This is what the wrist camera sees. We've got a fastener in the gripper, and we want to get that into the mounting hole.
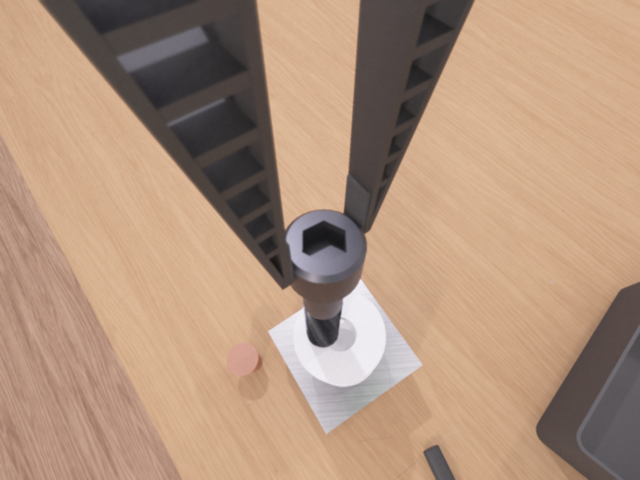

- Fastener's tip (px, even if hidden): [322, 332]
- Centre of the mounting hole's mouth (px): [339, 334]
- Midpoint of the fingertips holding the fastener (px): [320, 249]
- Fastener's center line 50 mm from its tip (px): [323, 301]
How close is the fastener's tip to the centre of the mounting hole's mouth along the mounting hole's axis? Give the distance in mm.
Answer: Unclear when looking along the axis: probably 0 to 12 mm. A side view would help.
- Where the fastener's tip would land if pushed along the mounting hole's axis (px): [322, 332]
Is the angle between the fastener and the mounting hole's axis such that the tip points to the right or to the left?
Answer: Left
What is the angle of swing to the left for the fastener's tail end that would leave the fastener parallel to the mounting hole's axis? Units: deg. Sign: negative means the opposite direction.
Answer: 5
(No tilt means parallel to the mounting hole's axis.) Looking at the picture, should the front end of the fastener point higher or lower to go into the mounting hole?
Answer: higher
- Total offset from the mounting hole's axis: 10.5 mm
